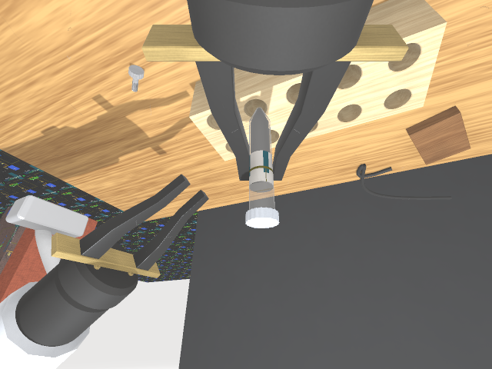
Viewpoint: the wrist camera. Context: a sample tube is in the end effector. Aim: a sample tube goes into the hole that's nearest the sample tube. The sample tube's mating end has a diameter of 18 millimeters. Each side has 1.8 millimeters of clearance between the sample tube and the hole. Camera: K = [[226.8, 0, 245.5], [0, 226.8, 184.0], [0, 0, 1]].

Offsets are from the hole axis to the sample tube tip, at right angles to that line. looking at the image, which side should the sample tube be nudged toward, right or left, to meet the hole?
left
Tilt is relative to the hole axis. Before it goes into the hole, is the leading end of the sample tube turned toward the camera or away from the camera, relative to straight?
toward
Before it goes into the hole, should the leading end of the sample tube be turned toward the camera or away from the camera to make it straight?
away
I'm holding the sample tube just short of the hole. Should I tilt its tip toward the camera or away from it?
Away from the camera.
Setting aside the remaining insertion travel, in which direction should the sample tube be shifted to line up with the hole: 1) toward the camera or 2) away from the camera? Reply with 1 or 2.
2
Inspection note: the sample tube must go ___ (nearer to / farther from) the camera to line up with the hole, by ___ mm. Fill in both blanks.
Farther from, 7.5 mm
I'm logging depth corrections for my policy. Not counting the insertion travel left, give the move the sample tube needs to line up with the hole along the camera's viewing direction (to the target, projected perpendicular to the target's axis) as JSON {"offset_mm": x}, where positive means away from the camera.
{"offset_mm": 7.5}
